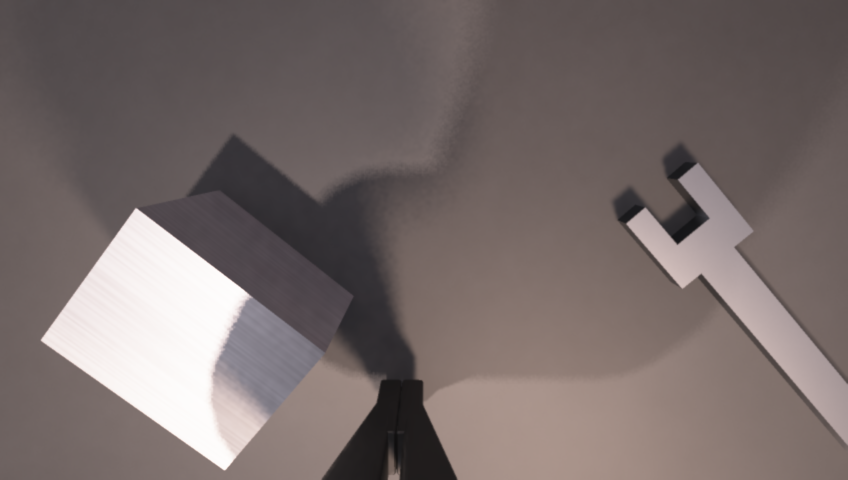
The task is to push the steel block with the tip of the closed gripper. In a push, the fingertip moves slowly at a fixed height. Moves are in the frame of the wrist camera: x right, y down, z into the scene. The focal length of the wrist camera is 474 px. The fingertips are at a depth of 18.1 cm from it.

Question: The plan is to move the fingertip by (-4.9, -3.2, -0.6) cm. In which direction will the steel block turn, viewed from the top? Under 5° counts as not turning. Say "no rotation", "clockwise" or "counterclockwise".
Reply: no rotation

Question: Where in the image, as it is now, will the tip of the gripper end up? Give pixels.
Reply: (268, 314)
